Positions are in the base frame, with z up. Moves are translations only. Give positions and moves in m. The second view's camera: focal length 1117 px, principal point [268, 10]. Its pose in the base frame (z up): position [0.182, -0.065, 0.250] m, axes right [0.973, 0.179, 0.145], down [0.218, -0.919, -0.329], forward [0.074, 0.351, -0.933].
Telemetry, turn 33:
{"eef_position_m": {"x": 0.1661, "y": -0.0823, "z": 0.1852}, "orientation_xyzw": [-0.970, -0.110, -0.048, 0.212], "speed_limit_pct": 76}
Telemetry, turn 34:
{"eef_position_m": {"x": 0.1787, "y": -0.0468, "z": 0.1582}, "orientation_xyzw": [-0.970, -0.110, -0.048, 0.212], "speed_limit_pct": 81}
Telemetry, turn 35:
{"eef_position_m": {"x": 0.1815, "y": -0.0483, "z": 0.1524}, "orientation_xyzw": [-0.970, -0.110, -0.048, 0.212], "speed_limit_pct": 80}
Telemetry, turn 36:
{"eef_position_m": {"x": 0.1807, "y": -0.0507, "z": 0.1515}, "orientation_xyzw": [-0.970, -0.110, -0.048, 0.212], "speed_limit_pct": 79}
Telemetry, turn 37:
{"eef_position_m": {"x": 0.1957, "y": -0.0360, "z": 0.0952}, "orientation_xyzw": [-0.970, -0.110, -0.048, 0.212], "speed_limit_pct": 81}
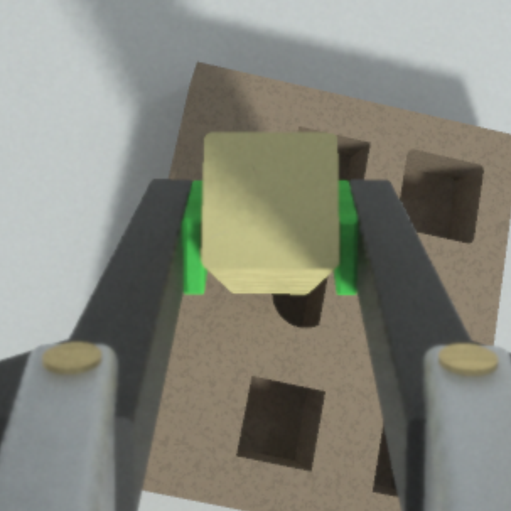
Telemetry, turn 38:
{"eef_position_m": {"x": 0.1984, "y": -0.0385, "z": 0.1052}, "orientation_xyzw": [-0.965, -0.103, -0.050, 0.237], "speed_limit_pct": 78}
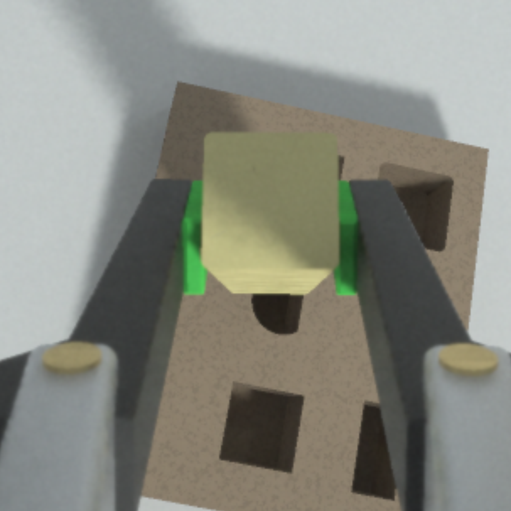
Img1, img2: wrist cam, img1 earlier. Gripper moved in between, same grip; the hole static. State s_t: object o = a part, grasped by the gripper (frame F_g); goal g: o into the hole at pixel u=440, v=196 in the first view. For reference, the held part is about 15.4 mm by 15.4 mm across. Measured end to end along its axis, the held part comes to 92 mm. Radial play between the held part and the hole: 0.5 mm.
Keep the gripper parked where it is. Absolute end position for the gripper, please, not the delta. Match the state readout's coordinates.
{"x": 0.1984, "y": -0.0385, "z": 0.1052}
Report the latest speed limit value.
78%
